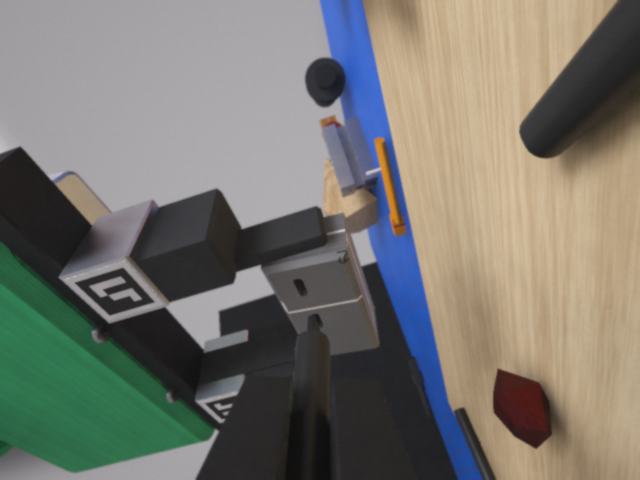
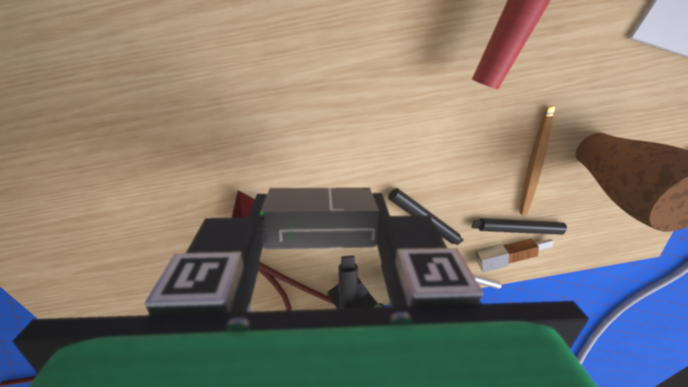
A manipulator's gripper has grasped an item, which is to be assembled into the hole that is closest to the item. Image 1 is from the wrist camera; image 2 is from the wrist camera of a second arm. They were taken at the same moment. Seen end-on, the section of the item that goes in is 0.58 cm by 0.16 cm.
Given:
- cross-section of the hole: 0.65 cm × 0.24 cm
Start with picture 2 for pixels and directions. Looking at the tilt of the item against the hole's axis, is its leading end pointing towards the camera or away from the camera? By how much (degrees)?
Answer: 0°
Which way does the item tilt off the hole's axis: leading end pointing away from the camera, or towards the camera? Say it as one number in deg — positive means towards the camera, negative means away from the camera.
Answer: 0
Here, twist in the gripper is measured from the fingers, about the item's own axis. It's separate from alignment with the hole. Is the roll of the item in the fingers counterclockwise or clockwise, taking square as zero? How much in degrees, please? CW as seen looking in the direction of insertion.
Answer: 16° counterclockwise
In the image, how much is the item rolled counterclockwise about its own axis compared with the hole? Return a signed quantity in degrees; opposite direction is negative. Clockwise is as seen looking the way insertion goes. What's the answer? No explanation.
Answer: -3
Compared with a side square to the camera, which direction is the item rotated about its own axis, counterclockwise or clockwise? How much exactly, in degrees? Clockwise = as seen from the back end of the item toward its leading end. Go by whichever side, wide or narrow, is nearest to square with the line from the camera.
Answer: Unclear from this view: probably between 31° clockwise and 0°. I'd look again from closer, or from another side.
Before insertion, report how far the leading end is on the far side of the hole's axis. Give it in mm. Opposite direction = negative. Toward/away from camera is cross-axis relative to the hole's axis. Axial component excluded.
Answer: 3.2
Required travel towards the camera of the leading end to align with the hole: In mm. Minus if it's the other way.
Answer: 3.2
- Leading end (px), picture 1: [314, 323]
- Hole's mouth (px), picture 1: [300, 287]
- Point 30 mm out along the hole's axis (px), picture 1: [293, 407]
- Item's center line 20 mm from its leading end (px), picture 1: [310, 409]
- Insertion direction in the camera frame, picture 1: [0.01, -0.65, 0.76]
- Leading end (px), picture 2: [348, 256]
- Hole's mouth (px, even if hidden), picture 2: [352, 238]
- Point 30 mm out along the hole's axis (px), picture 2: [349, 298]
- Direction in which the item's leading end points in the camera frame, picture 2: [-0.01, -0.92, -0.40]
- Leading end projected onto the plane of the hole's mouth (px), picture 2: [348, 234]
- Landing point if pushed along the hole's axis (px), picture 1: [315, 287]
